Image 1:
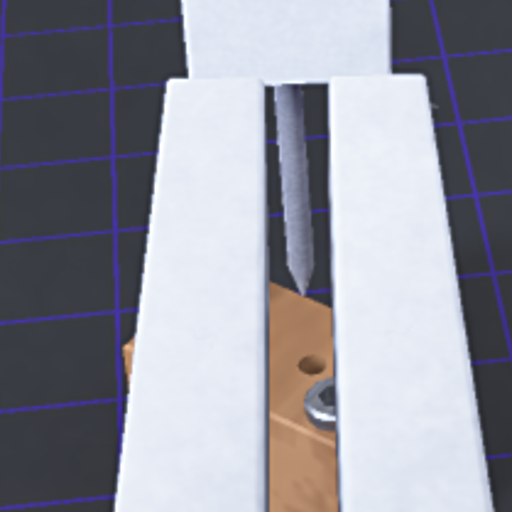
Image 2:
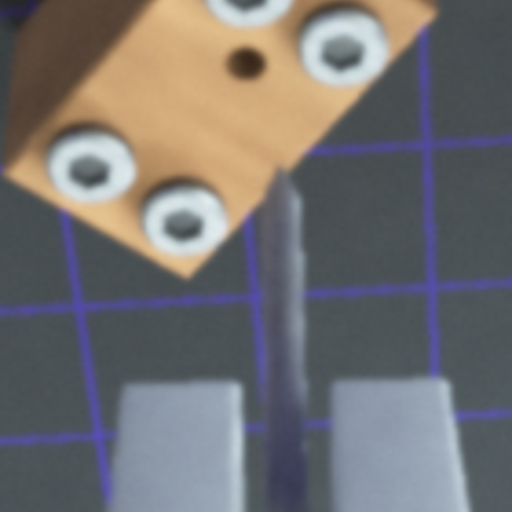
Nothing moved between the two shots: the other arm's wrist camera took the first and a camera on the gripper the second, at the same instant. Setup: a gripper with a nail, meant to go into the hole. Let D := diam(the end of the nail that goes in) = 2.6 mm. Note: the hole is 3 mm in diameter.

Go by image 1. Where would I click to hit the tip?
(303, 294)
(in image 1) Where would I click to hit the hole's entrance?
(312, 364)
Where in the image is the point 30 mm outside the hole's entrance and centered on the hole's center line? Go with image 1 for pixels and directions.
(294, 134)
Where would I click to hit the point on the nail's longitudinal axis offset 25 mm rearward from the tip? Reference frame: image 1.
(288, 92)
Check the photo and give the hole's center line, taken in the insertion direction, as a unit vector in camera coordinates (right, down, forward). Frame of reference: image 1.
[0.05, 0.79, 0.61]
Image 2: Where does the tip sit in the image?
(279, 167)
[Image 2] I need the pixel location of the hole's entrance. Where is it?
(246, 63)
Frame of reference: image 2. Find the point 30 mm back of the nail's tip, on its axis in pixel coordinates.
(285, 468)
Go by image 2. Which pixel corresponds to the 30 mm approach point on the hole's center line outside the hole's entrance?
(246, 338)
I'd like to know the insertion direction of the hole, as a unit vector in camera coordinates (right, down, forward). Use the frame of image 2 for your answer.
[-0.02, -0.69, 0.72]
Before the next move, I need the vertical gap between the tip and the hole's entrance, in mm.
11.8 mm
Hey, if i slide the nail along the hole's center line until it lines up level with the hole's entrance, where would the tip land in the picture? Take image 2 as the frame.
(277, 67)
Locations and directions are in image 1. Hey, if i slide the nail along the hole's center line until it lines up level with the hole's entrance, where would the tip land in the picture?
(310, 380)
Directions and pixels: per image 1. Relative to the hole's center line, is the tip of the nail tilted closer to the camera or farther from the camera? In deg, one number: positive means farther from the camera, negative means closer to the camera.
+0.2
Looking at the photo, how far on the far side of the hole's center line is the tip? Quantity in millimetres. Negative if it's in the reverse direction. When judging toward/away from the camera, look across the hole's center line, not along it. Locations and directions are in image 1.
-2.3
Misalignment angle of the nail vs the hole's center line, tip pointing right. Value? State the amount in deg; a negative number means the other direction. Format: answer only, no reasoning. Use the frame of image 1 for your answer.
-0.1
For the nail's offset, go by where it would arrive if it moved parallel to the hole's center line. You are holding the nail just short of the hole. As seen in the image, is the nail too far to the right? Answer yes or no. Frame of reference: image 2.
Yes
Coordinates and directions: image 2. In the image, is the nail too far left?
No
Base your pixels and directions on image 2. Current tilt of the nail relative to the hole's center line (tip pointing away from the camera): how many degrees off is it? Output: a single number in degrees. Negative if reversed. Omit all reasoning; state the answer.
+0.1
